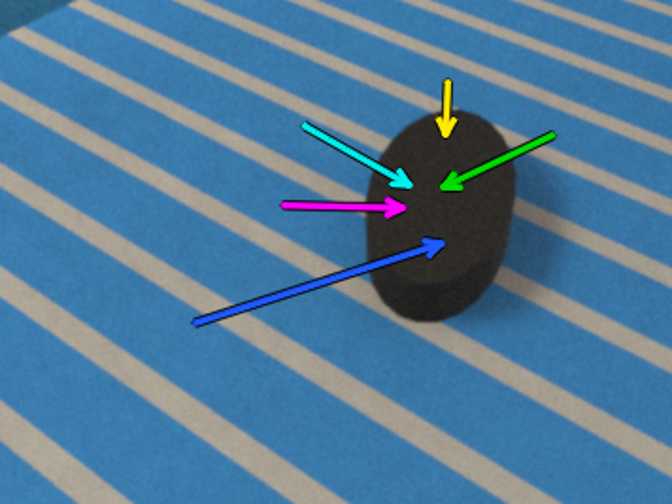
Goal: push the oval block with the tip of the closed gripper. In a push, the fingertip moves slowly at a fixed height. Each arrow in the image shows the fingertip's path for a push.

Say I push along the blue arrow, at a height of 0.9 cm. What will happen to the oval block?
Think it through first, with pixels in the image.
The push goes from [195, 322] to [441, 243].
In the image, it goes mostly right.
The center of mass is at [441, 207].
The push's line passes below the center of mass.
Pushing right, below the center of mass, turns it counterclockwise.
Answer: It slides, and turns counterclockwise by about 25° (seen from above).
